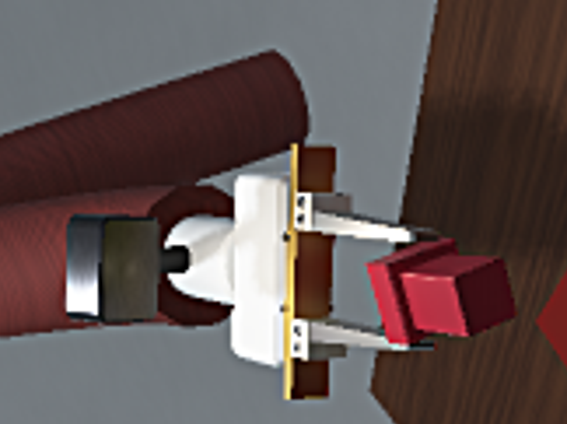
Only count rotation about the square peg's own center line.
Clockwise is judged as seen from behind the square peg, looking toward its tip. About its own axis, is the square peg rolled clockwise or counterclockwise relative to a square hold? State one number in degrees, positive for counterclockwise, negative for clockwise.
-19
